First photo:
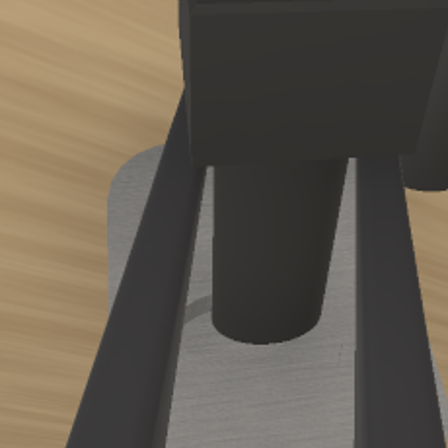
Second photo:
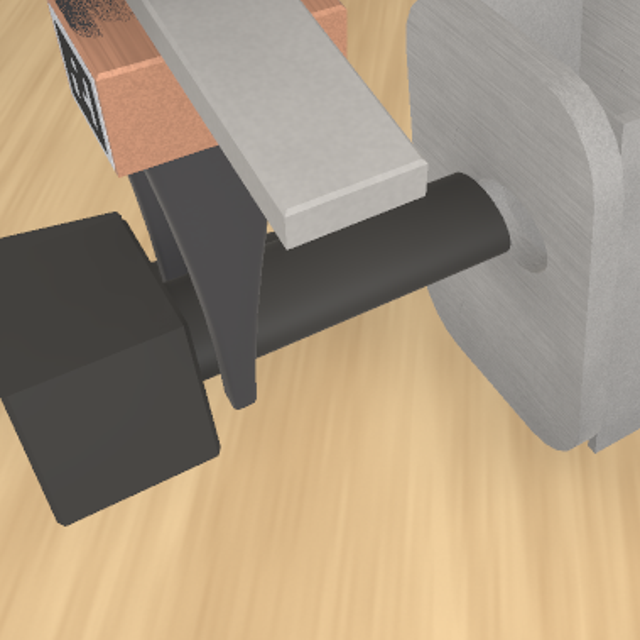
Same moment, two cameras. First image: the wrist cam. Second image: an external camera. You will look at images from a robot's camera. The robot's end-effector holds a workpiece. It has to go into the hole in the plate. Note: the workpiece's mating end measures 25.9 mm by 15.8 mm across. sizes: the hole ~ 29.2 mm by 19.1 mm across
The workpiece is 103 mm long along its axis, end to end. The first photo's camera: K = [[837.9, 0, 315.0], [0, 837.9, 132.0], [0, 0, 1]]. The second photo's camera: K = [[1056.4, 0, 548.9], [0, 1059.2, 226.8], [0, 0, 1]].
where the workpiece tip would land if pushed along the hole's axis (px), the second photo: [492, 206]
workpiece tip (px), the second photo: [479, 212]
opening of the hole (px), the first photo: [235, 324]

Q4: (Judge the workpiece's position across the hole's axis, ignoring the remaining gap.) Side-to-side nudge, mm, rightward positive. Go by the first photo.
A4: -7.3 mm

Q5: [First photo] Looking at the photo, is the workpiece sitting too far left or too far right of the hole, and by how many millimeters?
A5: Too far right, 7.3 mm
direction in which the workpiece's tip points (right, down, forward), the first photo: [-0.09, 0.71, 0.70]
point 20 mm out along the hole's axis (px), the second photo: [433, 257]
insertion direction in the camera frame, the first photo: [-0.09, 0.71, 0.70]
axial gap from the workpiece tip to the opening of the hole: 3.5 mm

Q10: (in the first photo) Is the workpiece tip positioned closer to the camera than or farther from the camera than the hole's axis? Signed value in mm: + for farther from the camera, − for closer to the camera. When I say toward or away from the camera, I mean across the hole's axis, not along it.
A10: 0.8
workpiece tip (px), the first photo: [266, 314]

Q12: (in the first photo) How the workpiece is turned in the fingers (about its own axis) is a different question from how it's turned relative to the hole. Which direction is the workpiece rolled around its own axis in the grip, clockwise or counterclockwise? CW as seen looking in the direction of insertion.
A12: counterclockwise
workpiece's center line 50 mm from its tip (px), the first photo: [280, 170]

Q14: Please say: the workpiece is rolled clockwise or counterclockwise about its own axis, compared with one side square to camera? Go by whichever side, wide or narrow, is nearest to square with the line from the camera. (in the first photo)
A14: counterclockwise

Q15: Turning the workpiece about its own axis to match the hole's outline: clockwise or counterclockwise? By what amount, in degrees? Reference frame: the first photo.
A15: 0°
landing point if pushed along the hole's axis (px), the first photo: [266, 322]

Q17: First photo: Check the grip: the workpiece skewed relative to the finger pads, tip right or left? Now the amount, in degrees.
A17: left, 1°
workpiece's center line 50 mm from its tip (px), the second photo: [274, 294]
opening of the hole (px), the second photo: [510, 225]

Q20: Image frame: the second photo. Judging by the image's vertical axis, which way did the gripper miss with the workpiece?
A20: Up

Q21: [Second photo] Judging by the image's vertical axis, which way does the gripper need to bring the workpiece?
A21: Down
